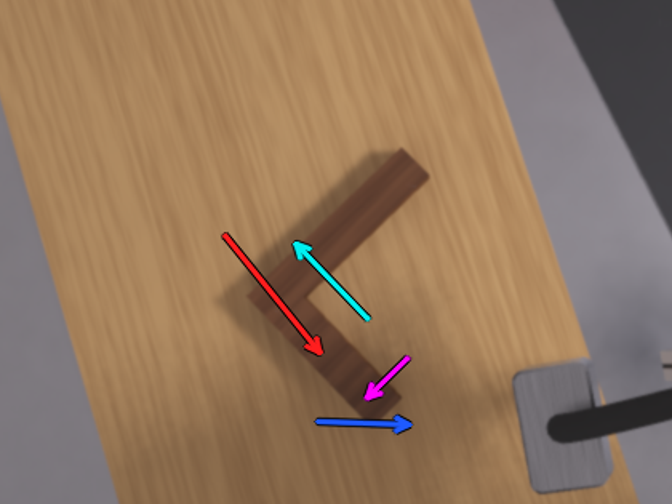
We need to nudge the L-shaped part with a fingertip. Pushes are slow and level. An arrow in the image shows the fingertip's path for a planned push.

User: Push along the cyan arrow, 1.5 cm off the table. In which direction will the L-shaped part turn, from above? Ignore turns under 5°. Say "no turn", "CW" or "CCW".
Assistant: no turn
